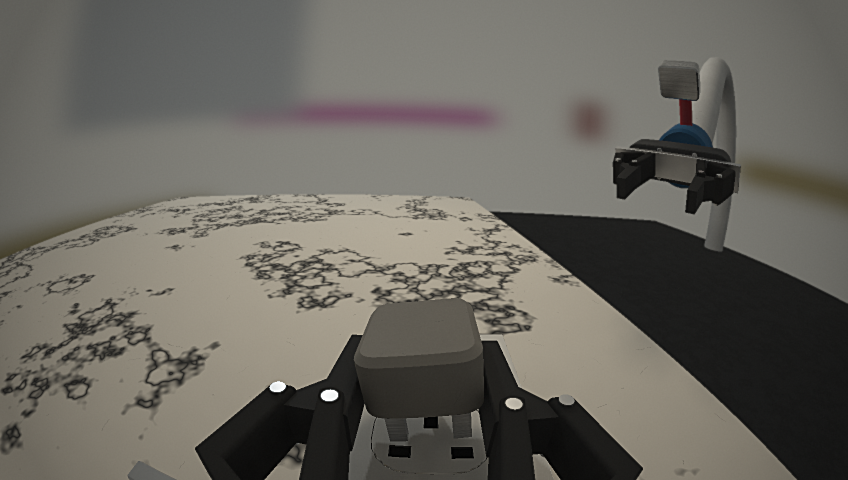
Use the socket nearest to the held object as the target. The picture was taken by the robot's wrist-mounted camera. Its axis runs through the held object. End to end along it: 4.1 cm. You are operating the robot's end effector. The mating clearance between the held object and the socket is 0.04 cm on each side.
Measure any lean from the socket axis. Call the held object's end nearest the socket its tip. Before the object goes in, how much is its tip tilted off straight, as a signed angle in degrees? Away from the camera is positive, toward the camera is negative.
-2°
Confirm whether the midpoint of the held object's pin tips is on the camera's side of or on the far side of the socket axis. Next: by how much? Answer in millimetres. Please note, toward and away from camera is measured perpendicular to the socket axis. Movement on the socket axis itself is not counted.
far side, 3.1 mm
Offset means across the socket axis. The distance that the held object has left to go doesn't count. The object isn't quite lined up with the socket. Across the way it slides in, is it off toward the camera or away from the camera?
away
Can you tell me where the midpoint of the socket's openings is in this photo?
(431, 433)
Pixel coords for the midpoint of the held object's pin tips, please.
(431, 419)
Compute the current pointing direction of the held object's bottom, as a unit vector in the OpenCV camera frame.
[0.11, 0.97, 0.21]
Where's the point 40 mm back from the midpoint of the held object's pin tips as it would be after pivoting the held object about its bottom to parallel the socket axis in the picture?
(437, 330)
